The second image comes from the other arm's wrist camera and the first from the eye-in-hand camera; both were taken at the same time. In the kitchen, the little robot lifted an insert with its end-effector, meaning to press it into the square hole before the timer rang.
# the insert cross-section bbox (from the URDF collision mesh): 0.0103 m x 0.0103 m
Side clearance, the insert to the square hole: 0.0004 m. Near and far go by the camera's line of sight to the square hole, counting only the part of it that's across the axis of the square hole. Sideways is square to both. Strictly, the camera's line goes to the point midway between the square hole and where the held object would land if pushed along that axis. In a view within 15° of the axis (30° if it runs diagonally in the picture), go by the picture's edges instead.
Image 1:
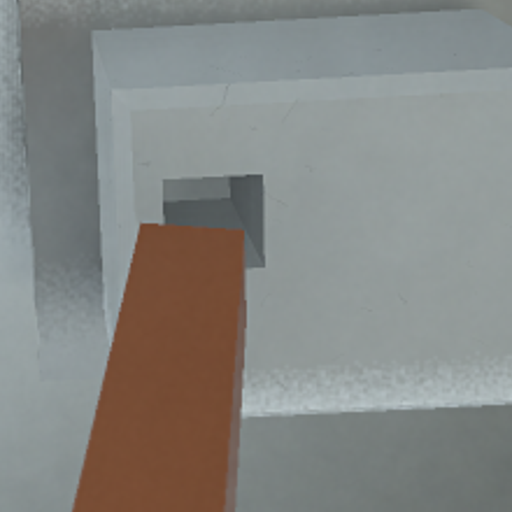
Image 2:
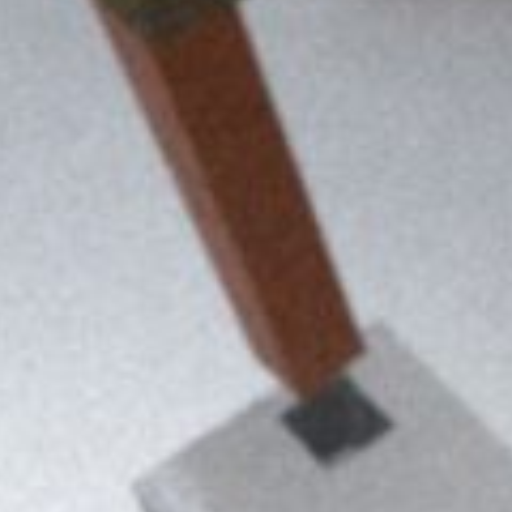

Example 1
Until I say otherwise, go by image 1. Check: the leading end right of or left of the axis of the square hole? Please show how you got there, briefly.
Leading end at [193, 271], square hole at [213, 223]
Gap along the axis ≈ 9.8 mm
Pushed straight in, it lands at [177, 226]
Its miss has a component of 35.4 px left
Scale that way ≈ 9.06 px/mm
Offset = 35.4 / 9.06 = 3.9 mm
Answer: left

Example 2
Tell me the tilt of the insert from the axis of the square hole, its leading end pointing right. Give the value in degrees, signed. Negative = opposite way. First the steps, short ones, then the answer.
Leading end at [193, 271]
30 mm back along its center line: [161, 495]
If it were straight, that would be at [267, 472]
The difference has a component of 107.8 px left
At about 13.19 px/mm, that's 107.8 / 13.19 = 8.2 mm
Its back end leans asin(8.2 / 30) = 16° that way, so its leading end points right
Answer: +16
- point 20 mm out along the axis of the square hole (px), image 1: [258, 323]
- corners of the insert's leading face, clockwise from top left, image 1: [140, 222], [244, 229], [246, 320], [144, 311]
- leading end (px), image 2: [311, 356]
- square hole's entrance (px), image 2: [336, 421]
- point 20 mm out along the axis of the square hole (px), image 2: [327, 326]
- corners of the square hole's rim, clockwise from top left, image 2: [276, 416], [344, 371], [397, 426], [328, 473]
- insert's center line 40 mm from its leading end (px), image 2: [199, 89]
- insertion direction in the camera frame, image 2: [0.03, 0.48, 0.88]
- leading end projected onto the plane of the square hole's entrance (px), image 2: [316, 401]
